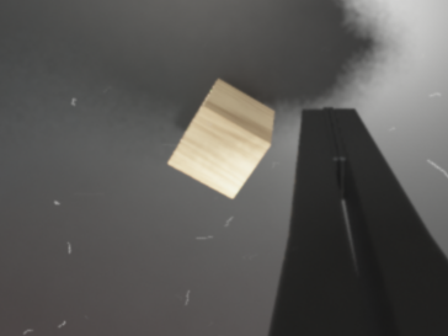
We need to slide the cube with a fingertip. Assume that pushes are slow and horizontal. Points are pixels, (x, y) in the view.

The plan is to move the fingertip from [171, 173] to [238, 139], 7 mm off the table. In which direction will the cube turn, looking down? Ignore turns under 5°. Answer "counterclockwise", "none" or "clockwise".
counterclockwise
